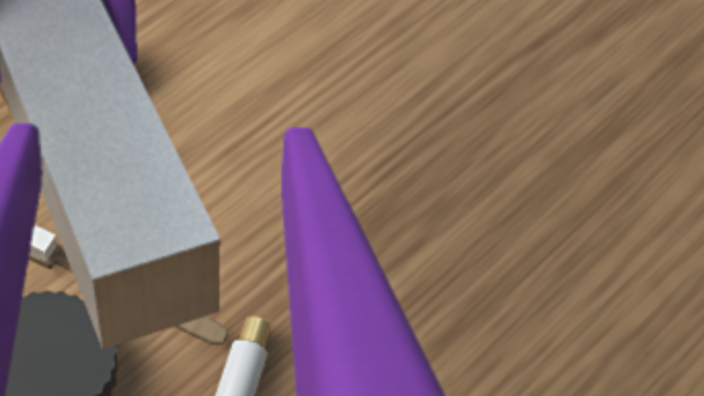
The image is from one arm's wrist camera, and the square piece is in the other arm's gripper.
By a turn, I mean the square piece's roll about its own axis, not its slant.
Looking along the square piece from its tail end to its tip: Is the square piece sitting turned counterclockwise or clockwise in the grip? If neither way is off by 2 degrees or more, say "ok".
clockwise
